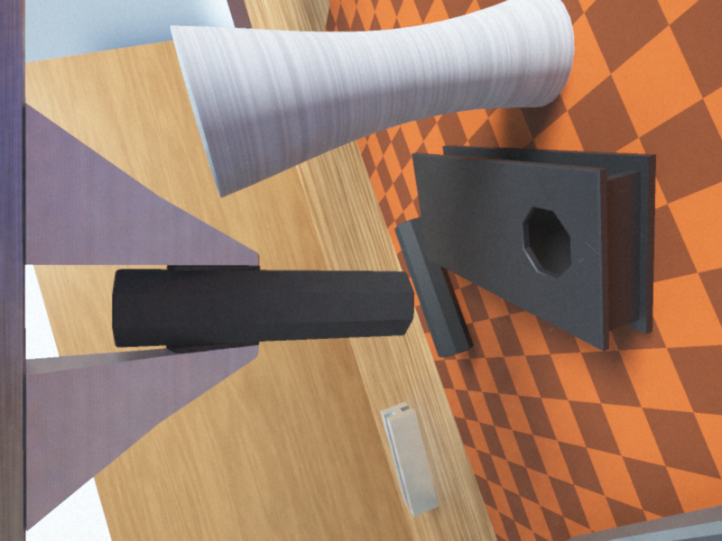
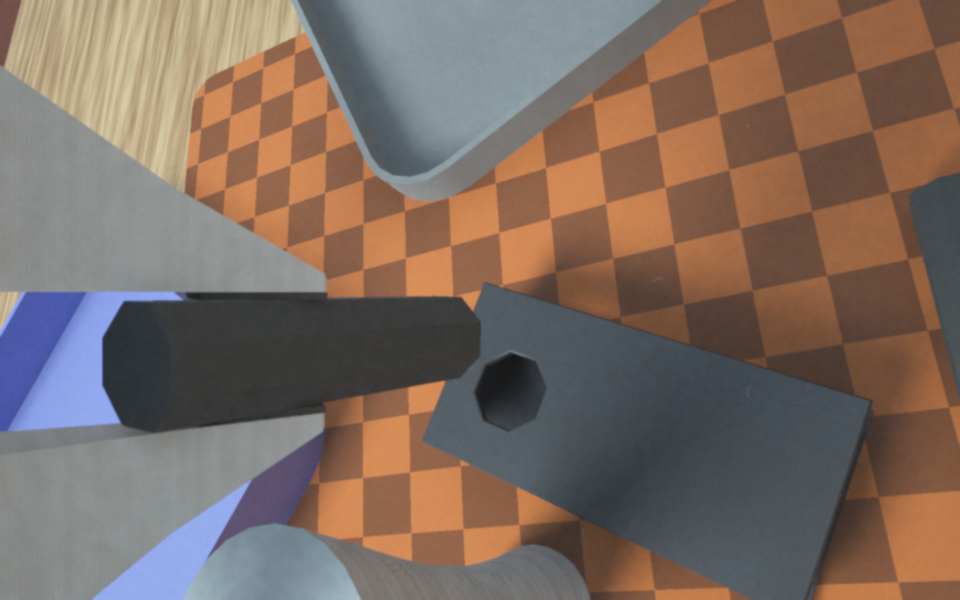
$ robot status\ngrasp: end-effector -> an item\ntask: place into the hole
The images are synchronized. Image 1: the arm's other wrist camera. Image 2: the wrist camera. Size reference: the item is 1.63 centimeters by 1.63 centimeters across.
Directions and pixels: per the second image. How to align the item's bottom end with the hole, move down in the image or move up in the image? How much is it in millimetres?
5.9 mm down

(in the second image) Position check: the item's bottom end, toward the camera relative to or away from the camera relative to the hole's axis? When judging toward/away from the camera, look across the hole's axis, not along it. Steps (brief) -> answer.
The second image: tip at (448,336), hole at (509,390)
The first image: tip at (401,302), hole at (544,243)
Let g be the gap along the axis, d the offset away from the second image's camera, and s the offset downward in the second image
s ≈ -5.9 mm
In the second image it looks 15.3 mm out along the axis: 0.47 g + 0.88 d + 0.03 s = 15.3
In the first image it looks 38.0 mm out along the axis: 0.81 g - 0.53 d - 0.25 s = 38.0
Solving: g = 41.9 mm, d = -4.8 mm
Final answer: Toward

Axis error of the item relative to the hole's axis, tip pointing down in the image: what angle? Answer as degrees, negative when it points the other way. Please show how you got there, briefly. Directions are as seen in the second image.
Tip at (448,336)
50 mm back along its center line: (245,355)
If it were straight, that would be at (274,256)
The difference has a component of 102.9 px down in the image
At about 6.92 px/mm, that's 102.9 / 6.92 = 14.9 mm
Its rear end leans asin(14.9 / 50) = 17° that way, so its tip points up in the image
Final answer: -17

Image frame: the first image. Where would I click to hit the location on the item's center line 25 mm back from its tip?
(308,303)

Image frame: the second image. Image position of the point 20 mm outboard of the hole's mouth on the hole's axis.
(471,375)

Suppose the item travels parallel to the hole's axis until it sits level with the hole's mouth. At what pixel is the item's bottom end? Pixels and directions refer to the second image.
(533,374)

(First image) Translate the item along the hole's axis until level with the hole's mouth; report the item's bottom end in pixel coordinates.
(534,258)

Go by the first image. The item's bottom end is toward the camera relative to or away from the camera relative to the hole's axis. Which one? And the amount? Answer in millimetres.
6.8 mm away

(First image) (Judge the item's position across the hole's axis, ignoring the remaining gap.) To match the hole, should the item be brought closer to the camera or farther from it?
Closer
